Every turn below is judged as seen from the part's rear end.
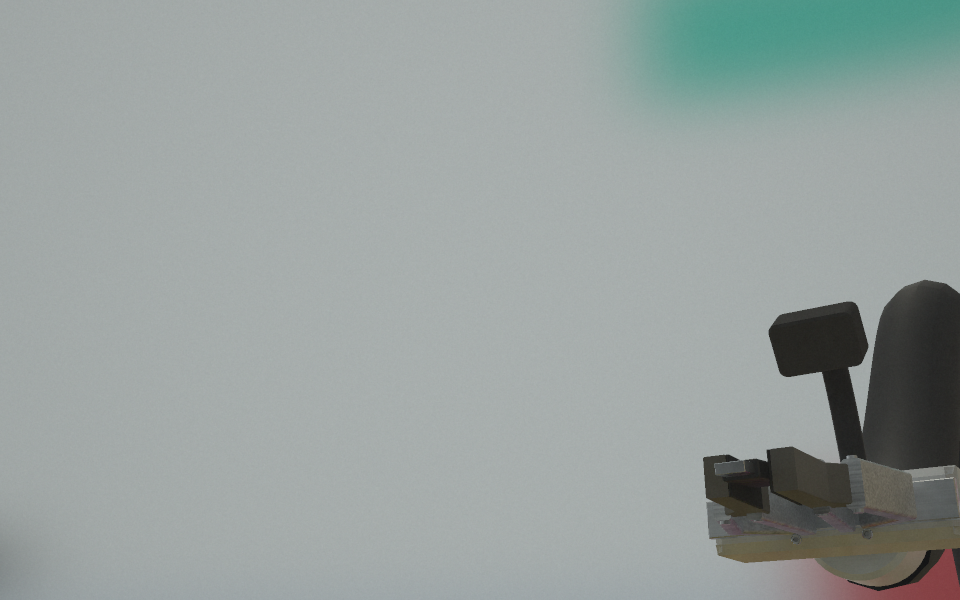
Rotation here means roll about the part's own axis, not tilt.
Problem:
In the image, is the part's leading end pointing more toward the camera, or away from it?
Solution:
Toward
